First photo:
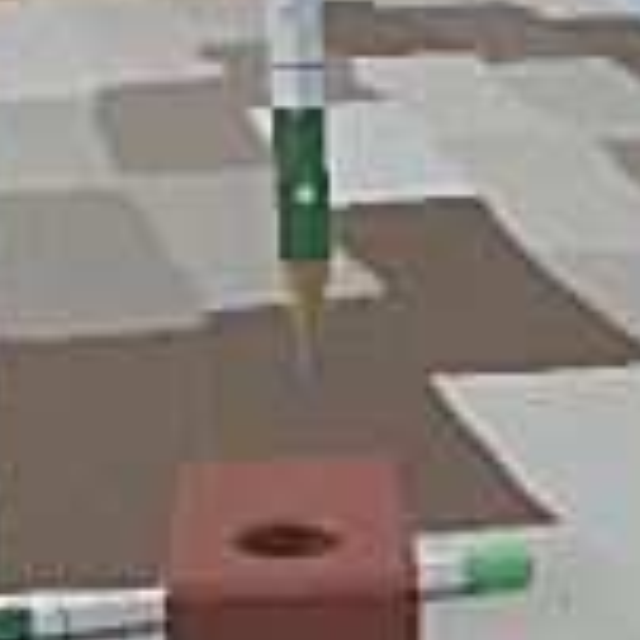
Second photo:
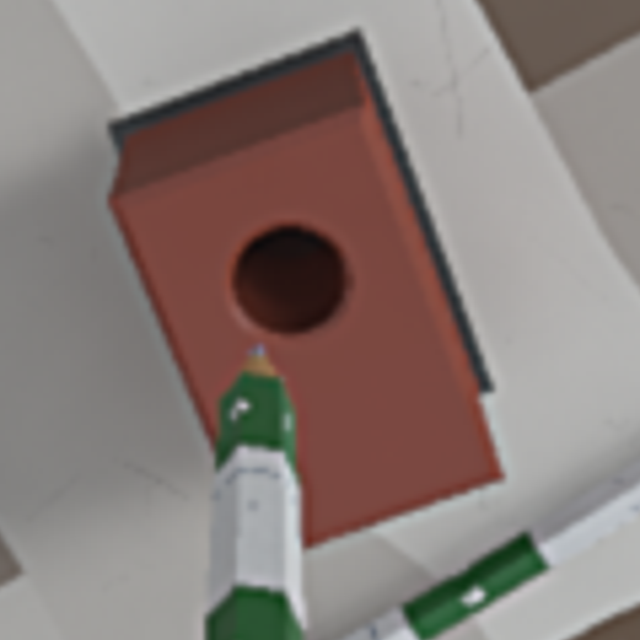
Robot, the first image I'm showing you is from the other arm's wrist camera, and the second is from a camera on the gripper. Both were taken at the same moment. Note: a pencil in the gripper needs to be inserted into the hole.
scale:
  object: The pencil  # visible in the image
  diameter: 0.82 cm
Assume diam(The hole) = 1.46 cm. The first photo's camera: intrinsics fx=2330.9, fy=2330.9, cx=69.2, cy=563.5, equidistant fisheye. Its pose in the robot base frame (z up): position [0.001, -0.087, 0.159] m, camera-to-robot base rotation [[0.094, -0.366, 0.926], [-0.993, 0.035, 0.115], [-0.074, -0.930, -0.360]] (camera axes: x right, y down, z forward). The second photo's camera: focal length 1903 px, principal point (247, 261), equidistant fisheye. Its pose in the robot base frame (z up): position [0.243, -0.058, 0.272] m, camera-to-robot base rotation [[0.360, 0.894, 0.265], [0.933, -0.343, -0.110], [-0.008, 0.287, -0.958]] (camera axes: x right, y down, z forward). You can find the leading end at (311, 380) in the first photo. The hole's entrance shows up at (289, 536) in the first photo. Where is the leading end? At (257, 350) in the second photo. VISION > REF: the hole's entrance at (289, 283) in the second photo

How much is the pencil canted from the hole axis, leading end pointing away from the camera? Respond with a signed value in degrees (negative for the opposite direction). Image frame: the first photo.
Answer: 0

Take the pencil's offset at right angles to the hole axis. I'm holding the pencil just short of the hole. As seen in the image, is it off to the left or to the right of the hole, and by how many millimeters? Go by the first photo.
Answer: To the right, 4.0 mm

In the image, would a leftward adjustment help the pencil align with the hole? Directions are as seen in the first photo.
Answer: Yes

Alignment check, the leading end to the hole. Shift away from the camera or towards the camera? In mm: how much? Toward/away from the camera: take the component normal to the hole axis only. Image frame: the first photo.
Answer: 0.8 mm away

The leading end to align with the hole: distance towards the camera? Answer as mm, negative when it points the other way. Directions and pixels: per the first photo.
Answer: -0.8
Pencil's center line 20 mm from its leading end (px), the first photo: (305, 239)
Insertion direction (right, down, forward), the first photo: [0.07, 0.93, 0.36]
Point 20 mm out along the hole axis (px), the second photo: (291, 334)
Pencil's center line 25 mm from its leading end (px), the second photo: (256, 430)
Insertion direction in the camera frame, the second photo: [0.01, -0.29, 0.96]
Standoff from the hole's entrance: 23.3 mm
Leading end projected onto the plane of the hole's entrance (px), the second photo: (257, 289)
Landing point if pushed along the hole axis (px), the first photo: (318, 537)
